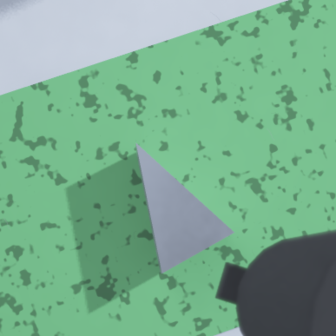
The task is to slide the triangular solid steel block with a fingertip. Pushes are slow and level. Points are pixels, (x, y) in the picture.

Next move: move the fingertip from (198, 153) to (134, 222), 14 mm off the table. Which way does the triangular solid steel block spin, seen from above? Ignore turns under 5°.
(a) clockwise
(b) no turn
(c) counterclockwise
c
